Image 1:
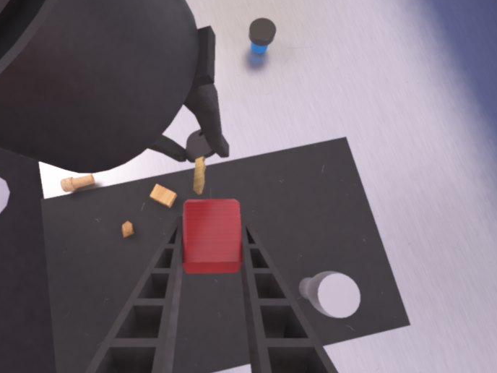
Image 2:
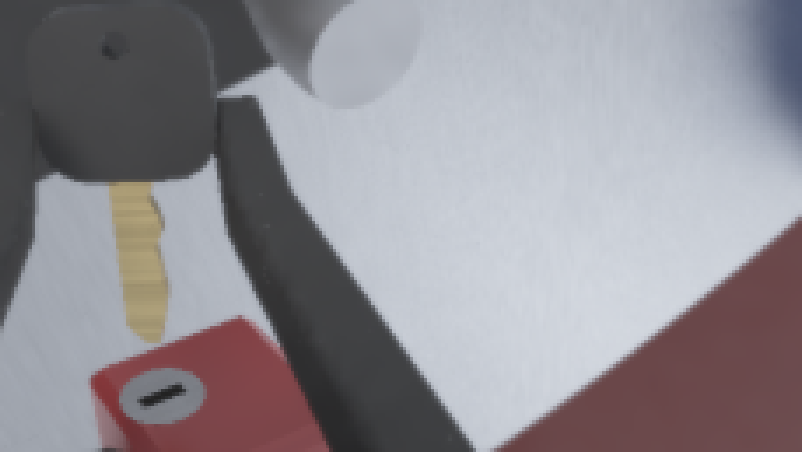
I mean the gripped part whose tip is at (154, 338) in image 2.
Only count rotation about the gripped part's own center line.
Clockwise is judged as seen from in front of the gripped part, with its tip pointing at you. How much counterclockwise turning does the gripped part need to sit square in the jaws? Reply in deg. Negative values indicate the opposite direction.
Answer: -13
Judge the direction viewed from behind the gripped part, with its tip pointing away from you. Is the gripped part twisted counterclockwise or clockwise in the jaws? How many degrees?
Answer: Clockwise, 13°
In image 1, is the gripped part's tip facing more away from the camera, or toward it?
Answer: Toward
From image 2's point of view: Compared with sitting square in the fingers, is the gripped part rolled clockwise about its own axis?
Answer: Yes
